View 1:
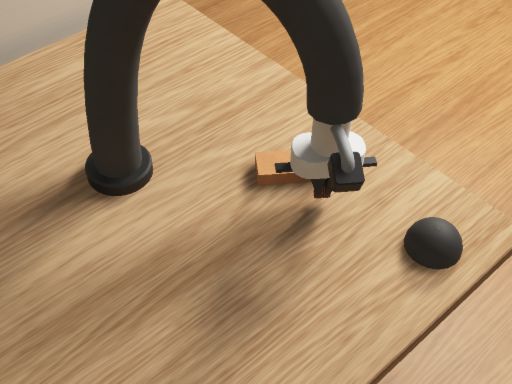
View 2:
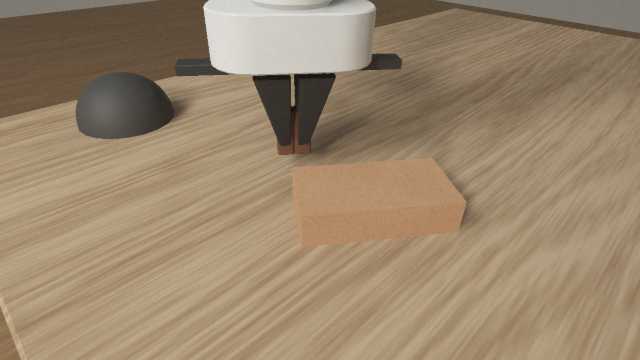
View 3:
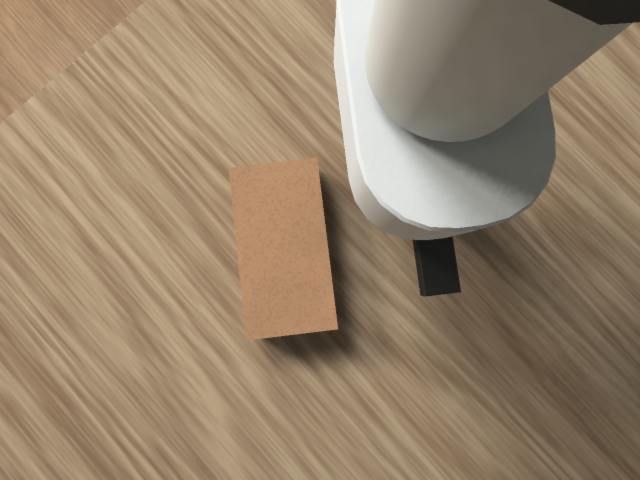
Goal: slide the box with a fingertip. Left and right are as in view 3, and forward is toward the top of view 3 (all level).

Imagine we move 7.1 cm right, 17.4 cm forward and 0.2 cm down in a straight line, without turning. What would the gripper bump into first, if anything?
The dome
